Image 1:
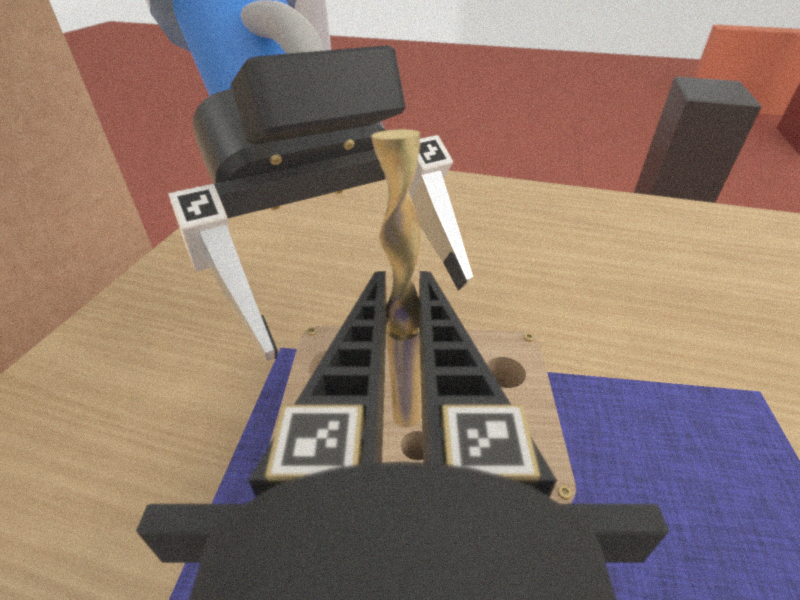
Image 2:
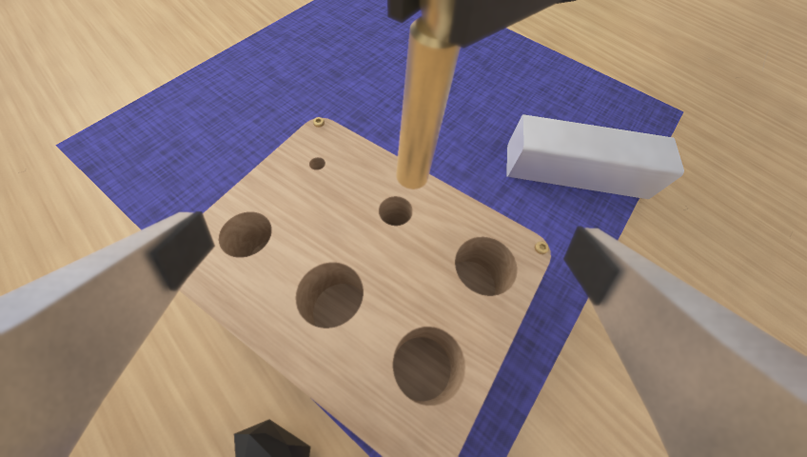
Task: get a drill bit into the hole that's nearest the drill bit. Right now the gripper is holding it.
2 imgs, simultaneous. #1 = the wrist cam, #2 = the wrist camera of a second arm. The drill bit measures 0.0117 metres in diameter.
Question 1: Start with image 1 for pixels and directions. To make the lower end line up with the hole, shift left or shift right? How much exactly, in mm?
Right, 4.9 mm

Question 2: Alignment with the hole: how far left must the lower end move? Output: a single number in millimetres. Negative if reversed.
-4.9

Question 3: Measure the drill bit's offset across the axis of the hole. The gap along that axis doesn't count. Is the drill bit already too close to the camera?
Yes

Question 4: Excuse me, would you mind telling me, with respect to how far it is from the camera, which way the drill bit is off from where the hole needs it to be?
Too near the camera

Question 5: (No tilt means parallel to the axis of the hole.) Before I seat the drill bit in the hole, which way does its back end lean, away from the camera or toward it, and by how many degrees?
Toward the camera, by 2 degrees.

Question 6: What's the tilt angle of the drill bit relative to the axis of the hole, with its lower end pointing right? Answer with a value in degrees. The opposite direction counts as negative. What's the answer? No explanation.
2
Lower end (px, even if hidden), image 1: [406, 416]
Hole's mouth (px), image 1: [417, 445]
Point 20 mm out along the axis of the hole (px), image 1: [418, 418]
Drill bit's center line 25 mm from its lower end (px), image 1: [405, 378]
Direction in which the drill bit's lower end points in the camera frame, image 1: [0.03, 0.74, 0.68]
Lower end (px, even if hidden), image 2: [411, 178]
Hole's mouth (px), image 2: [395, 210]
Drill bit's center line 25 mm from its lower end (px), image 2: [420, 126]
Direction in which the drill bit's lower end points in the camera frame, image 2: [-0.09, 0.45, 0.89]
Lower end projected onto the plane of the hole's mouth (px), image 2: [408, 211]
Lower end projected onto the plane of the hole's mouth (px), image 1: [406, 450]
